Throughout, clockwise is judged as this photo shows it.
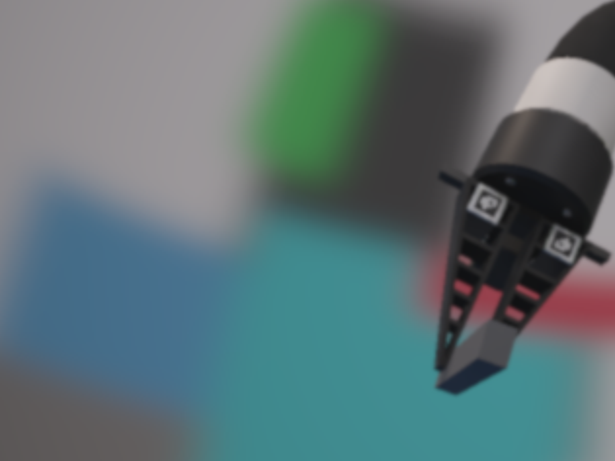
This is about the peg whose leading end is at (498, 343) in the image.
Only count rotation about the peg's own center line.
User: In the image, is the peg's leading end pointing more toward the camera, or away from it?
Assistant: toward
